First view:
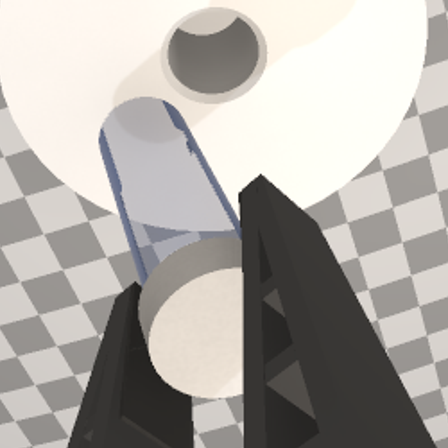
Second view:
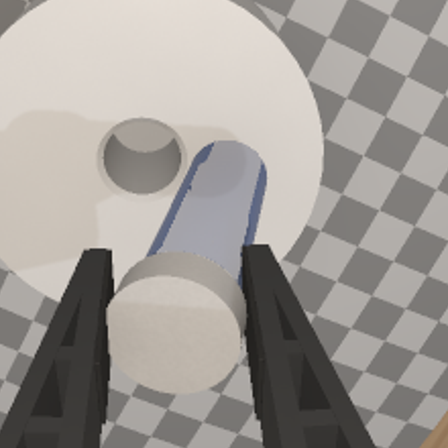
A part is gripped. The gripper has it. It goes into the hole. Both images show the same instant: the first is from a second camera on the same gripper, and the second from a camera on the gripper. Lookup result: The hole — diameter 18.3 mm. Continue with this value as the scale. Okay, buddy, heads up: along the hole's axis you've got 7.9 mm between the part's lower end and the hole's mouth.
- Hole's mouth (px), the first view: (214, 56)
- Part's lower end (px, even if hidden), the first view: (142, 136)
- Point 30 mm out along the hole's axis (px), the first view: (228, 133)
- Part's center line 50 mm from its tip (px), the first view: (196, 265)
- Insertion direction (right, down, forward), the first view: [-0.07, -0.41, 0.91]
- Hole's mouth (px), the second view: (142, 160)
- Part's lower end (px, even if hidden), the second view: (228, 175)
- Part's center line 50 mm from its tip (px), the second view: (191, 279)
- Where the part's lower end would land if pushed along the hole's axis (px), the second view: (226, 163)
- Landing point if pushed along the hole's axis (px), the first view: (142, 117)

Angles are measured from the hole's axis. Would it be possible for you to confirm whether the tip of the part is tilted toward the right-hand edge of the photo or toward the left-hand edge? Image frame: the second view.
It is tilted toward the right-hand edge.

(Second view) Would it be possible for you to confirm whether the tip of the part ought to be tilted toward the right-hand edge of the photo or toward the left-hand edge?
It ought to be tilted toward the left-hand edge.

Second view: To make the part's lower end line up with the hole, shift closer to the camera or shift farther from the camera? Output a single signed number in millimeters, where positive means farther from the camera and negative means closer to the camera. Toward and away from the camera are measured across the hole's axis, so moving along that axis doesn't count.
-1.9

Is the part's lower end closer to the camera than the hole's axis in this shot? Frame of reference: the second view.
No

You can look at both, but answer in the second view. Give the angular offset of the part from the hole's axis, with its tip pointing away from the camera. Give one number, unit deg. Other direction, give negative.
1

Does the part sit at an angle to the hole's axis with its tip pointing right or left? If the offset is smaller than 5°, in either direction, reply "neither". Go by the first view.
Left
